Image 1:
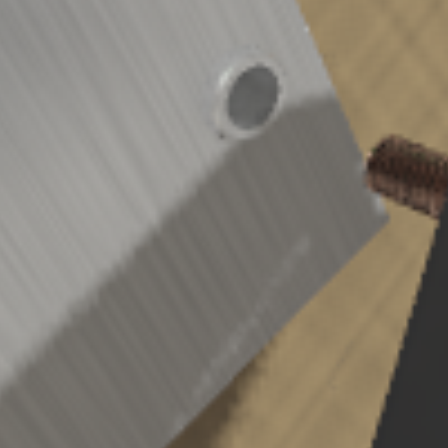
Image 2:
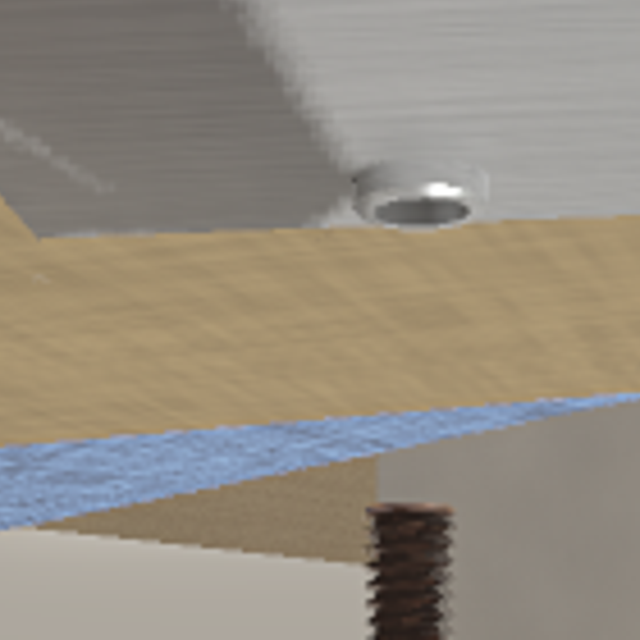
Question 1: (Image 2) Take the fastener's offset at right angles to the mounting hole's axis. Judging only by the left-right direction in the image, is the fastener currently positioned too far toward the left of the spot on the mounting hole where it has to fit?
Yes
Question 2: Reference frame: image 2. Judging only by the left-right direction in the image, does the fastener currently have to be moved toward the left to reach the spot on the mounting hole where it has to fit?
No
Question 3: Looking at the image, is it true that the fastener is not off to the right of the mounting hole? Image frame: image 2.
Yes
